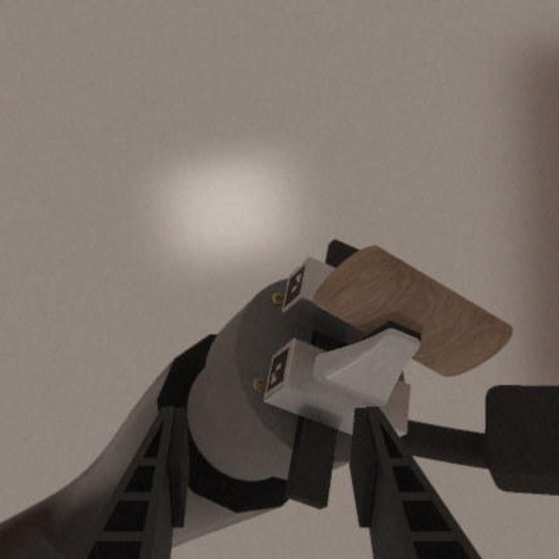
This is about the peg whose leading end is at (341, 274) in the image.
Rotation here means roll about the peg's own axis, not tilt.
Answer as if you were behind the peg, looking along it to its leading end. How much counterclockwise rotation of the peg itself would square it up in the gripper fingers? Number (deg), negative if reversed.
7
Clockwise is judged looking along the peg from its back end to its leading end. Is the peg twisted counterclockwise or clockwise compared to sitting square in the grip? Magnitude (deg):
7 degrees clockwise
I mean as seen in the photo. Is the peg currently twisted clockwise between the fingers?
no
